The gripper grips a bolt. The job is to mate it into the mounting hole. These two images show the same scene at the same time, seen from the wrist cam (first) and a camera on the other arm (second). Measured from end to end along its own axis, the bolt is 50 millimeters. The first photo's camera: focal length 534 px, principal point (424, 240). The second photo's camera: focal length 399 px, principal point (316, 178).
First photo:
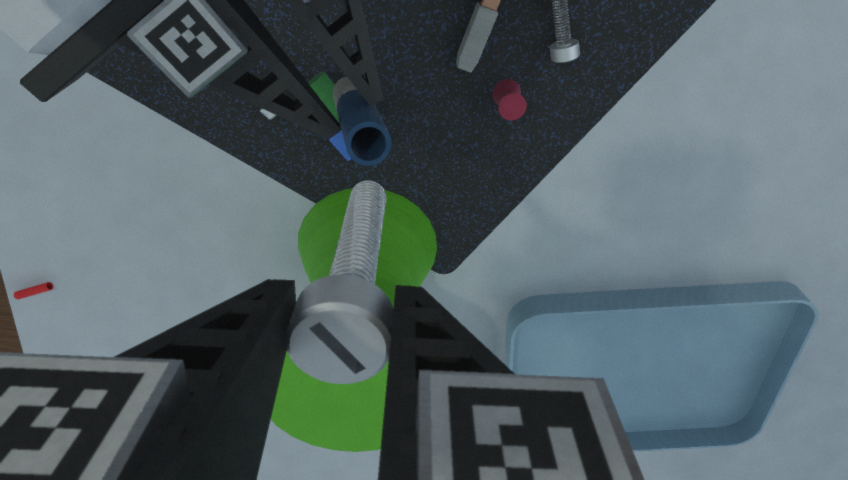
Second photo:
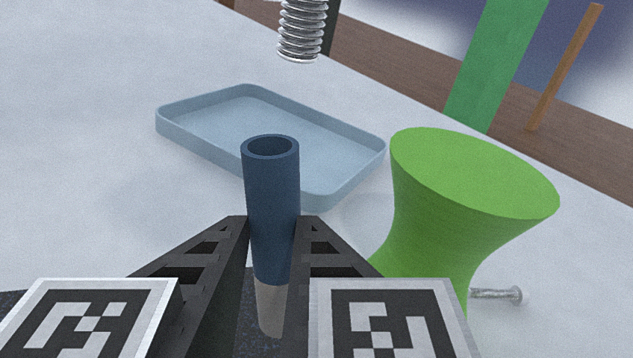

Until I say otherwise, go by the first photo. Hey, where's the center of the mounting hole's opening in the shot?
(368, 144)
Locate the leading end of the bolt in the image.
(368, 195)
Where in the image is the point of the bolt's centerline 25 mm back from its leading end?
(356, 255)
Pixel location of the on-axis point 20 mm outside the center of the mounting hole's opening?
(380, 175)
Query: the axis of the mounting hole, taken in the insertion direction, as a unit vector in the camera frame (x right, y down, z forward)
[-0.21, -0.49, 0.85]
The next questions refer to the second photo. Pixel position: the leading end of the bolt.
(297, 55)
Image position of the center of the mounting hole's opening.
(269, 145)
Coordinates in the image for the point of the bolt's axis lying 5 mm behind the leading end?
(301, 27)
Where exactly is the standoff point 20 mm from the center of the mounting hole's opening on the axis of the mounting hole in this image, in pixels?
(262, 35)
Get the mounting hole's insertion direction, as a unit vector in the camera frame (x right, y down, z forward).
[0.00, 0.86, 0.50]
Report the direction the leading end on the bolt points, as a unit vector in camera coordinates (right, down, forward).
[-0.18, 0.79, 0.59]
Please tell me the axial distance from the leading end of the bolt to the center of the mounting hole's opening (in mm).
15.8
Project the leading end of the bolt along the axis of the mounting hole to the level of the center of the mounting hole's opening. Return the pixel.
(299, 137)
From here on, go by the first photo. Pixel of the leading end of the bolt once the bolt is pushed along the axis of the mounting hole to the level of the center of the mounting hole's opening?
(361, 169)
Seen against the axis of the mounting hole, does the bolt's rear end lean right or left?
left
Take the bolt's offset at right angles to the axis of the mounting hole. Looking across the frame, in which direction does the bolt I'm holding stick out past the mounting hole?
To the left.
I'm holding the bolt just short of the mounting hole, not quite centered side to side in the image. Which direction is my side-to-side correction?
Rightward.
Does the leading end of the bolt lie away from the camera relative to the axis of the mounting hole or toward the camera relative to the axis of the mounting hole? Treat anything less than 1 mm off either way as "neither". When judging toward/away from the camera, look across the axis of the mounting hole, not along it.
away
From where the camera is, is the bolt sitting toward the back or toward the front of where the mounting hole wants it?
back
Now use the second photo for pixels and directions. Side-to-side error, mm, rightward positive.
5.7 mm
